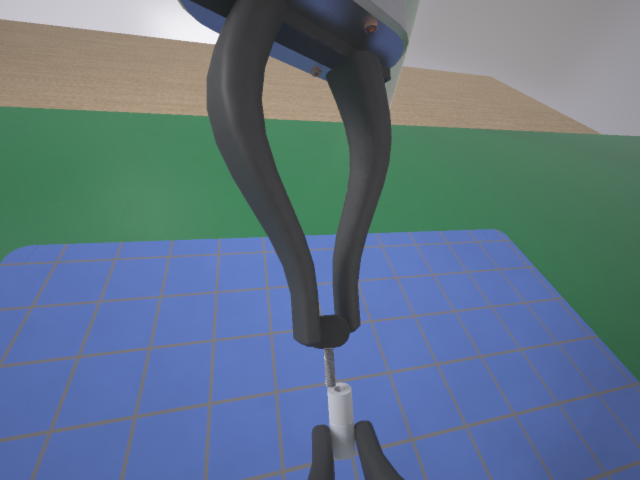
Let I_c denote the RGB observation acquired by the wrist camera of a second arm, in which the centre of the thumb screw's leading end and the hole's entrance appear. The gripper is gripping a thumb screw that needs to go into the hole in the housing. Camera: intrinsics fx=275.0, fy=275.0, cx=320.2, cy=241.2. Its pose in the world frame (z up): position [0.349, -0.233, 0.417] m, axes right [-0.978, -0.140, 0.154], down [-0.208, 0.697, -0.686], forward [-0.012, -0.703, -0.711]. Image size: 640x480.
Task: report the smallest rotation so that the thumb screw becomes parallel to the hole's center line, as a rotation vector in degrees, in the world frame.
[0, 0, 0]
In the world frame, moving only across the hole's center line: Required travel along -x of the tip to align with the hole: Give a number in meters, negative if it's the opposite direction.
0.003
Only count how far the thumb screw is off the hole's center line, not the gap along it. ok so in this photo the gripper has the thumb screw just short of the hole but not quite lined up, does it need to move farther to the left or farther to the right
farther to the right
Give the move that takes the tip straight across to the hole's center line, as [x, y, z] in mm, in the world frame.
[-3.1, -2.3, -1.1]
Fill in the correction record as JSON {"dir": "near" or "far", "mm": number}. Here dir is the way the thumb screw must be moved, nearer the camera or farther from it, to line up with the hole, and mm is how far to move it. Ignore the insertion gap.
{"dir": "far", "mm": 2}
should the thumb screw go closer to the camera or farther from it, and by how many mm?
farther from the camera, 2 mm
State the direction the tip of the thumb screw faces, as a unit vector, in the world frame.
[-0.27, 0.69, -0.67]
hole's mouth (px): (339, 388)
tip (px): (330, 385)
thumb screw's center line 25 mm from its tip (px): (326, 319)
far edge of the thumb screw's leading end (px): (330, 383)
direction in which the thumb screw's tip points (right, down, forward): [0.07, 1.00, -0.01]
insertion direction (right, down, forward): [0.07, 1.00, -0.01]
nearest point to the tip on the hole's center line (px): (338, 382)
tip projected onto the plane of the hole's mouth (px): (331, 392)
